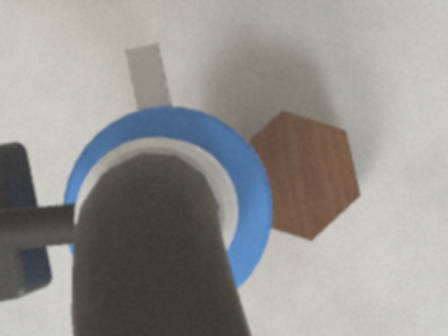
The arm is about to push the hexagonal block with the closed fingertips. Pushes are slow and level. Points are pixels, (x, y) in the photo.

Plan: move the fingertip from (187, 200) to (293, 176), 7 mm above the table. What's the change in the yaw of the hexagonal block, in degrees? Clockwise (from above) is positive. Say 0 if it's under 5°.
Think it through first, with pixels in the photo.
In the photo, it goes mostly right.
The center of mass is at (296, 175).
The push's line passes through the center of mass.
Pushing right, through the center of mass, slides it with almost no turn.
Answer: 0
